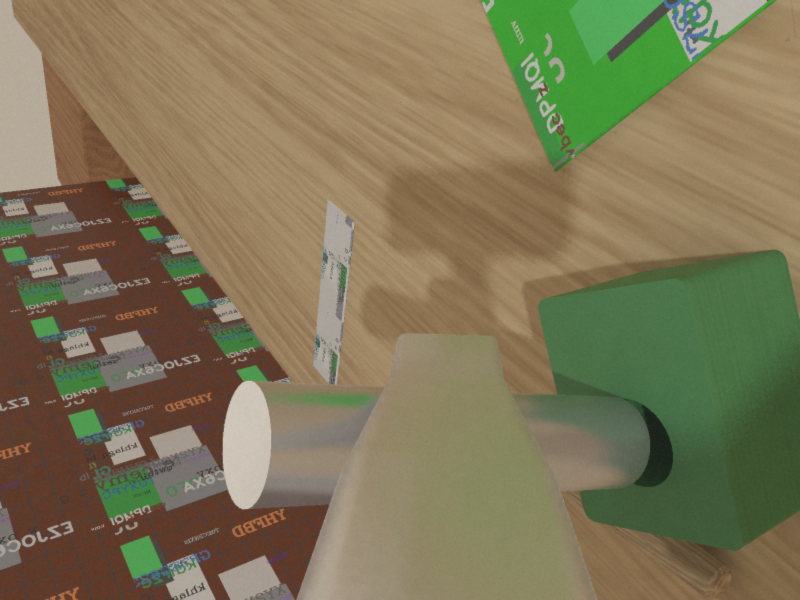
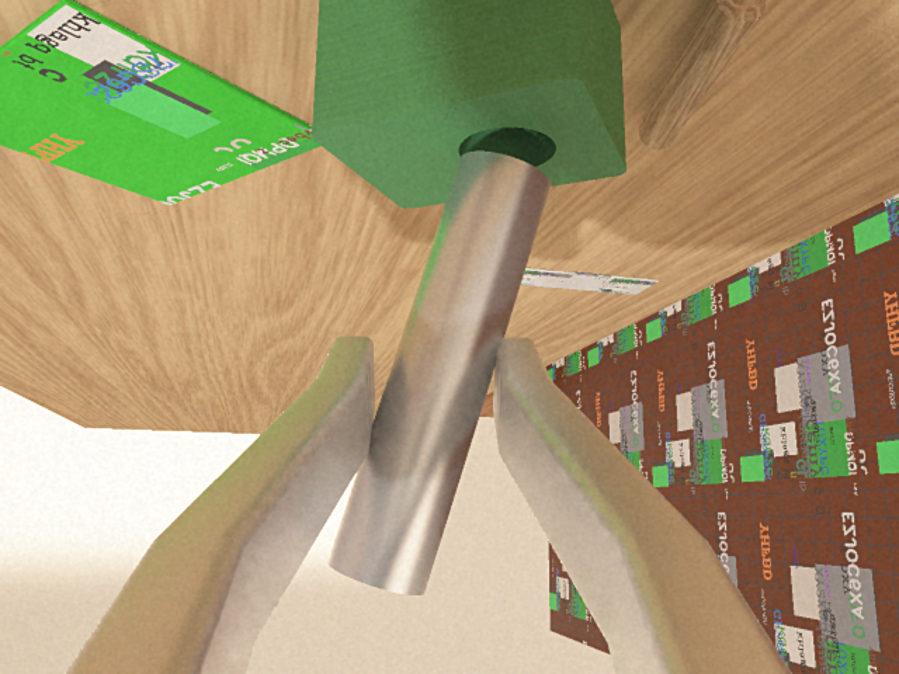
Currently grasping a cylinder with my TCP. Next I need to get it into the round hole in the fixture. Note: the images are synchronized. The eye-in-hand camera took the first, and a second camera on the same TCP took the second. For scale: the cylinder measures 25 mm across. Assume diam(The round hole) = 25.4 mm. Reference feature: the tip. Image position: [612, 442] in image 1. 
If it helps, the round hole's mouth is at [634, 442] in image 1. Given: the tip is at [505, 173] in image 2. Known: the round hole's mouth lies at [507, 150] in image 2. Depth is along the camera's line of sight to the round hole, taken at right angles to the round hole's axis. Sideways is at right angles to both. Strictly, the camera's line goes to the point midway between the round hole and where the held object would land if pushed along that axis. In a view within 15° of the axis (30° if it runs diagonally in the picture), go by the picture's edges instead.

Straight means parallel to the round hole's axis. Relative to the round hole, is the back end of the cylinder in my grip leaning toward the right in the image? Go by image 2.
No

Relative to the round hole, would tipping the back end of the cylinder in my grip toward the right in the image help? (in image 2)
Yes

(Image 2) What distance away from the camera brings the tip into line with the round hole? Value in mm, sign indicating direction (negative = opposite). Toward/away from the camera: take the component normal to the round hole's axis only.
-3.4

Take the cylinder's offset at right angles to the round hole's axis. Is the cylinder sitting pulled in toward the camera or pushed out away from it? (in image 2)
Pushed out away from the camera, 3.4 mm.

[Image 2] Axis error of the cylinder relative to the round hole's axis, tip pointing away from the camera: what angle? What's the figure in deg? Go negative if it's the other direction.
-3.2

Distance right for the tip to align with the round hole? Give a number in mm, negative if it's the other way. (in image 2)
+0.5

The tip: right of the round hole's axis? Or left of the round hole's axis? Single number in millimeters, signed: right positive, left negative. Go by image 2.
-0.5

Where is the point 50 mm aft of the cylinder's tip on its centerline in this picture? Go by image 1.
[472, 442]

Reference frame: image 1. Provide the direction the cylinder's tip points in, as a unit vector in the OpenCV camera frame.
[0.84, 0.10, 0.54]

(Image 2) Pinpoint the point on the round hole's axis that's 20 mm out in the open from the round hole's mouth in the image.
[507, 223]

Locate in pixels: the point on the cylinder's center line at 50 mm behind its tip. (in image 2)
[447, 353]

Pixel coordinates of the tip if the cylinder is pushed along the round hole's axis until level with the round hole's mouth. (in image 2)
[505, 156]

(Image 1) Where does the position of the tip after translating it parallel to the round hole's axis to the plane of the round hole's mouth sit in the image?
[624, 436]

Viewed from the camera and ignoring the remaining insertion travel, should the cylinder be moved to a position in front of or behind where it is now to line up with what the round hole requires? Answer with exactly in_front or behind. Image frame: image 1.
in_front

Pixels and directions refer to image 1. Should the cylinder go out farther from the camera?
No
